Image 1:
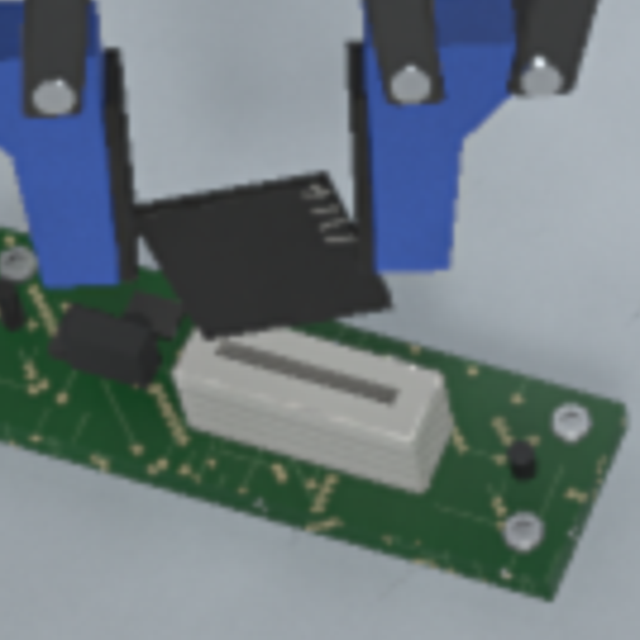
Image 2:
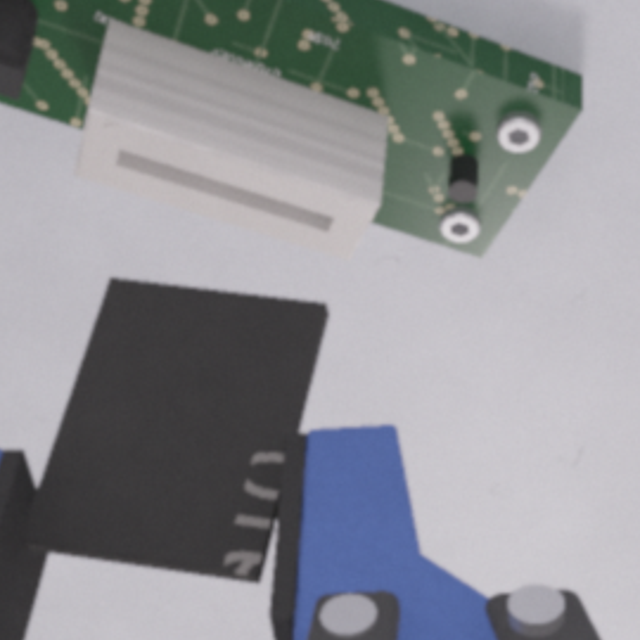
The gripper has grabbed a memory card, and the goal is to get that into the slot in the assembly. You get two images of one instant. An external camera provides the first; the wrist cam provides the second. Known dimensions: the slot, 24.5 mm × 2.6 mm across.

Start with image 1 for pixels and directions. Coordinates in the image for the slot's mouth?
(307,372)

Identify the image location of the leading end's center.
(298,319)

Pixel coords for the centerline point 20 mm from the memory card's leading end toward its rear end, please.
(255,242)

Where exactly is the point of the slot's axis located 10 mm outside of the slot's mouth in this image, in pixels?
(296,330)

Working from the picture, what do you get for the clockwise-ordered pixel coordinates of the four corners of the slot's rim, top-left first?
(222,338), (400,389), (393,405), (214,354)

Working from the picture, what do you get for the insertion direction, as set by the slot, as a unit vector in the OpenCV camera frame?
[-0.01, 0.46, 0.89]

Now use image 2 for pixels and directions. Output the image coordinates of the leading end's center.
(219,294)

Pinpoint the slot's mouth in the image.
(227,191)

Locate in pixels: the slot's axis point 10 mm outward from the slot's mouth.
(215,261)

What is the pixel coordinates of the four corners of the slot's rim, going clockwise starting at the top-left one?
(119,149), (334,217), (327,232), (115,164)

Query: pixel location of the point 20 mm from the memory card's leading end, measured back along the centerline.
(171,456)

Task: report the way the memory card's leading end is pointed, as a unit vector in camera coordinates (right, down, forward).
[0.18, -0.90, 0.40]

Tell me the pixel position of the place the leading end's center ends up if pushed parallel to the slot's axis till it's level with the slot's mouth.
(235,197)

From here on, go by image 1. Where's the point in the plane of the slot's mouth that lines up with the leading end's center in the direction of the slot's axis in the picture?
(313,376)

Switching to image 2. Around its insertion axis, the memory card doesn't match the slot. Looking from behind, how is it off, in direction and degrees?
Counter-clockwise by 25°

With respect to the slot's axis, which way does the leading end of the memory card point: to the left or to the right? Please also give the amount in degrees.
6° right

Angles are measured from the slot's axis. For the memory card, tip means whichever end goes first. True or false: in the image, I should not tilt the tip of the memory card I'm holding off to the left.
False

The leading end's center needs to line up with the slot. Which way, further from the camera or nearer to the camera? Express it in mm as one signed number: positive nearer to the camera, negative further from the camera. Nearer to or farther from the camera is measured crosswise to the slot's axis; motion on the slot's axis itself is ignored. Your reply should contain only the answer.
0.5

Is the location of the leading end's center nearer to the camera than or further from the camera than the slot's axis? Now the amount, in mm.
0.5 mm further

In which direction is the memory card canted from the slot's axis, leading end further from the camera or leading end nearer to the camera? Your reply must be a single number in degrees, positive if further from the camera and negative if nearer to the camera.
-5

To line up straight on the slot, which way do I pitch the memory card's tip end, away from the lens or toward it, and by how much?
Away from the lens, 5°
